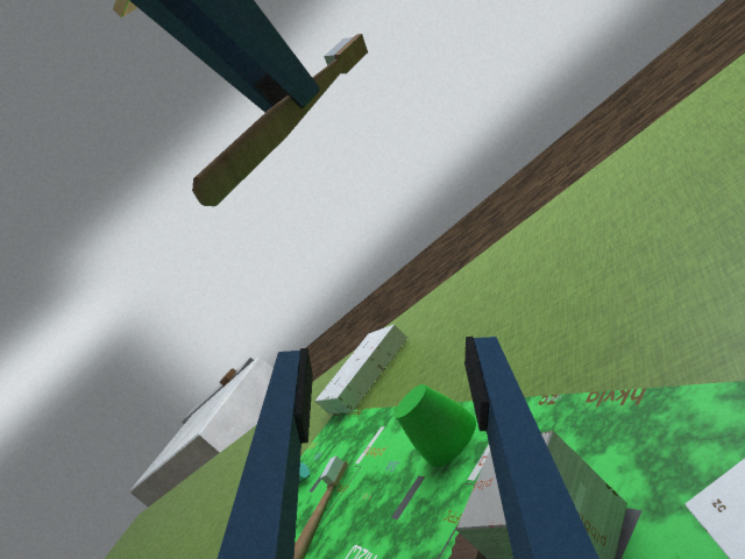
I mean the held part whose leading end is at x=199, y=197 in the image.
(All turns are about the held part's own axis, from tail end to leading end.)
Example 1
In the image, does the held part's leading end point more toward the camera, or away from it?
Toward

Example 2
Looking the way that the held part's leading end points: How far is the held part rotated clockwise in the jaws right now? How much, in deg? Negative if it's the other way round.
-29.9

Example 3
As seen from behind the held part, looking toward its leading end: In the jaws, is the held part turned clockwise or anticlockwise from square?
Anticlockwise

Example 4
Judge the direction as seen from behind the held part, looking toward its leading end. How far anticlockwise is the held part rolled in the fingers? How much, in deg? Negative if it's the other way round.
29.9
